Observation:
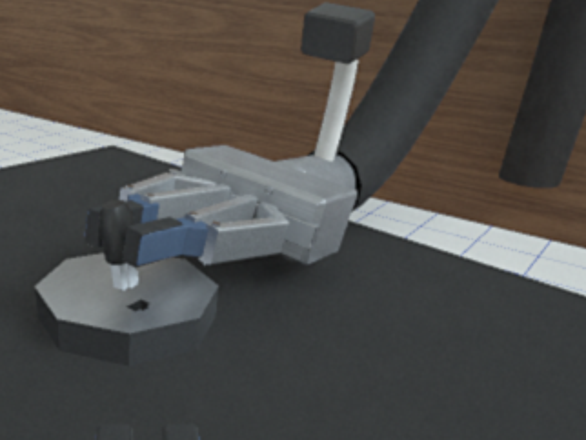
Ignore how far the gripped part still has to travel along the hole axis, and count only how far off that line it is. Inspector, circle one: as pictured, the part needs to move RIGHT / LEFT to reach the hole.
Right

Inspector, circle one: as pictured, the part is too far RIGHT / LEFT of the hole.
Left

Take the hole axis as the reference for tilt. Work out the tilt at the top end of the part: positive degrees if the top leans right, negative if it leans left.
-8°

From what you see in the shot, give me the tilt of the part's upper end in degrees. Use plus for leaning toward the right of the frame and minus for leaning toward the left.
-8°
